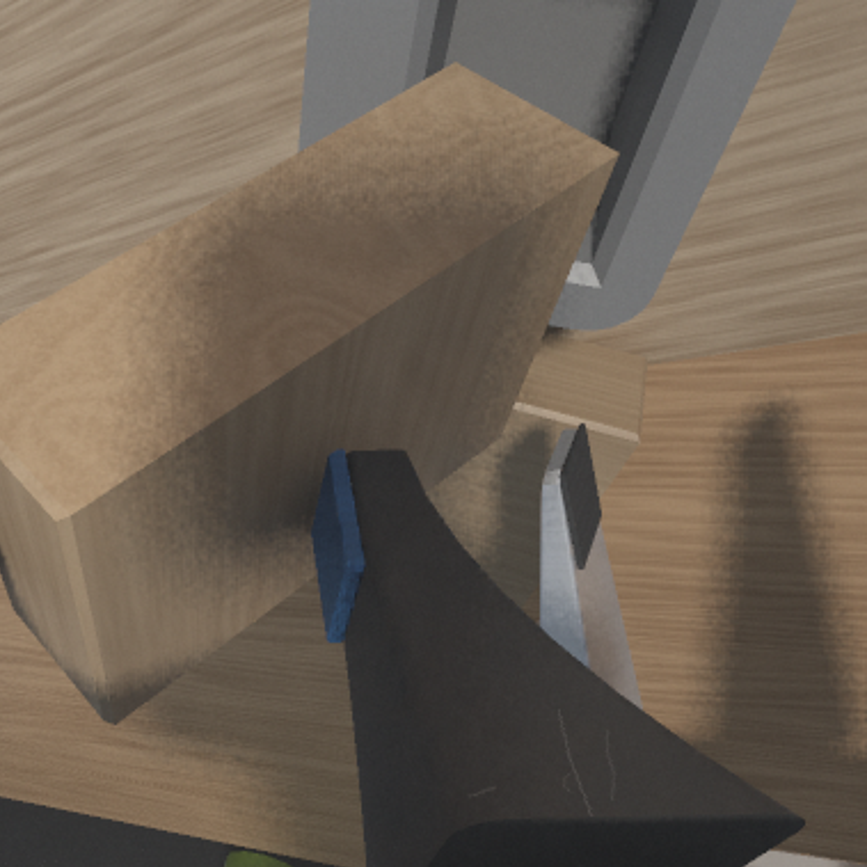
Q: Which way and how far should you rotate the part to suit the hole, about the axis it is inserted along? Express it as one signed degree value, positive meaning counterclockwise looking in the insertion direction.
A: +2°
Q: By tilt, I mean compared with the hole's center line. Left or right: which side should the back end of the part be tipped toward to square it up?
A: Right
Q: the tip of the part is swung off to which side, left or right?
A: right
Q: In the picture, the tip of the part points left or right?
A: right
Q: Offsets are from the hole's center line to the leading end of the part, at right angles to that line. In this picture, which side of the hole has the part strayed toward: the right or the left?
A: It has strayed toward the left.
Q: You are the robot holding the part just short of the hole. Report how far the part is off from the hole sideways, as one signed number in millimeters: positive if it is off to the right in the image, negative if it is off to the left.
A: -1.1 mm
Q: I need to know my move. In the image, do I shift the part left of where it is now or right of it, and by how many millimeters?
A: Right of it, 1.1 mm
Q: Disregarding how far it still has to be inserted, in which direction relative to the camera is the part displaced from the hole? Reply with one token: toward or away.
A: away
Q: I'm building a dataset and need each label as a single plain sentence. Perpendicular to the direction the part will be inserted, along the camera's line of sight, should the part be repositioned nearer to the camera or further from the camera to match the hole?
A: It should be repositioned nearer to the camera.
